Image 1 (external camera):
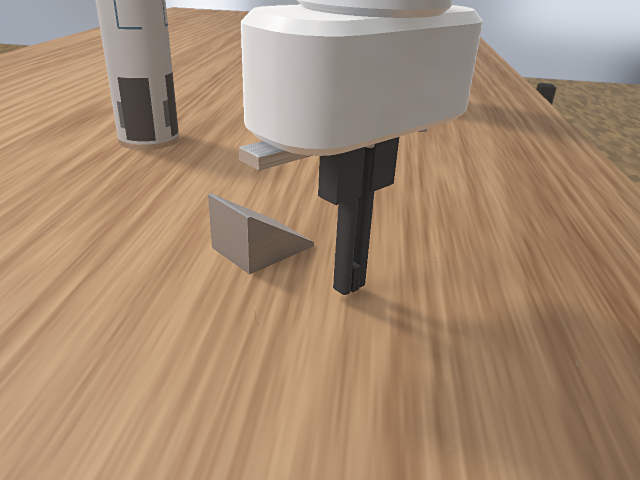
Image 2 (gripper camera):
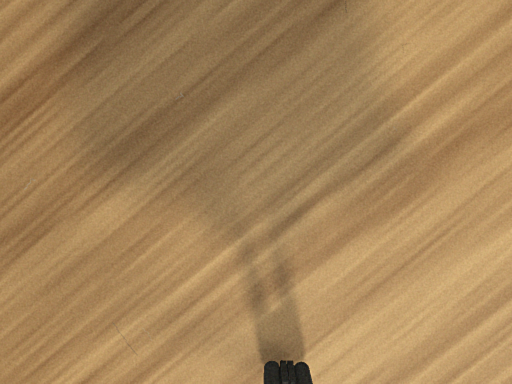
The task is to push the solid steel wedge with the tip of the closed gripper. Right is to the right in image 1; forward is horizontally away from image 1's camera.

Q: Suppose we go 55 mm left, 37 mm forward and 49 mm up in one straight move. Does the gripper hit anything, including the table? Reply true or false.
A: false
